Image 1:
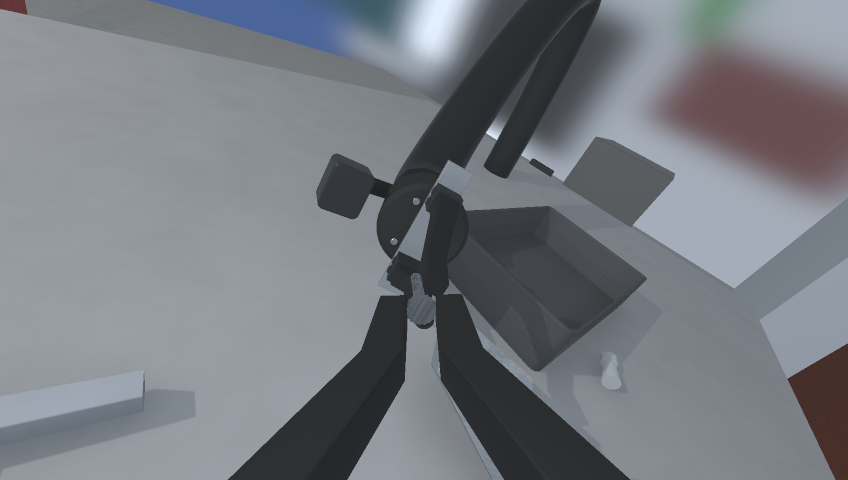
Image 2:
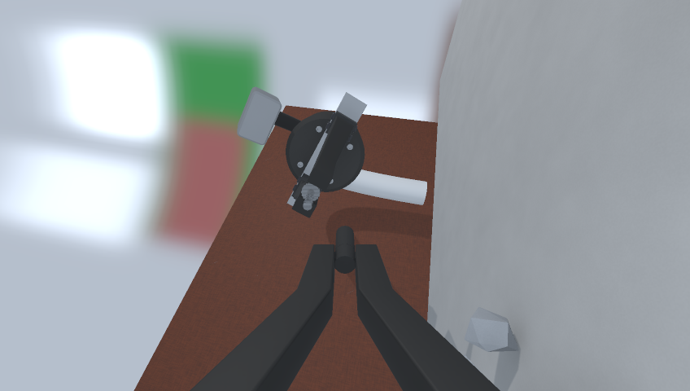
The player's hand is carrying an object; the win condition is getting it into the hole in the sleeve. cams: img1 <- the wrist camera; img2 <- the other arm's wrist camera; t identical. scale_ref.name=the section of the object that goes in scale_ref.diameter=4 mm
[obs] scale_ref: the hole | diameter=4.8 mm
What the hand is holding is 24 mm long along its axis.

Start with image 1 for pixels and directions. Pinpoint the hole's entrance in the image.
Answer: (424, 321)
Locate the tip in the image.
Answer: (415, 277)
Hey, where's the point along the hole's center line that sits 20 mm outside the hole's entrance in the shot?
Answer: (425, 355)
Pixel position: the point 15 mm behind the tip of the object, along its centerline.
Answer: (419, 297)
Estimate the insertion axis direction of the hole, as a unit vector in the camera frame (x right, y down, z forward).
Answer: [-0.02, -0.36, 0.93]
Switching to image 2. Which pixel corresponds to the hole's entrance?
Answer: (345, 233)
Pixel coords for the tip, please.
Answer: (307, 206)
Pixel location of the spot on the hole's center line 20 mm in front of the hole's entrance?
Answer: (345, 214)
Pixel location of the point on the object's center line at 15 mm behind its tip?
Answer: (309, 196)
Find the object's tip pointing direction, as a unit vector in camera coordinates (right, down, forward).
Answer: [0.06, 0.29, -0.96]
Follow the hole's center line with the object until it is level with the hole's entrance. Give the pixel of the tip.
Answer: (307, 207)
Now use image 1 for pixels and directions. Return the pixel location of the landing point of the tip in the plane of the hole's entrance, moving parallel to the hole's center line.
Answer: (415, 276)
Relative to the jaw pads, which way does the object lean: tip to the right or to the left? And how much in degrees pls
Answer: 5 degrees left
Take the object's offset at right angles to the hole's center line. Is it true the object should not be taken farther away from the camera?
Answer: No
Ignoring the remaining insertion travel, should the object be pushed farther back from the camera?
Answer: Yes.
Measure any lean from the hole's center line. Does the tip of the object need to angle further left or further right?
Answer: Further right
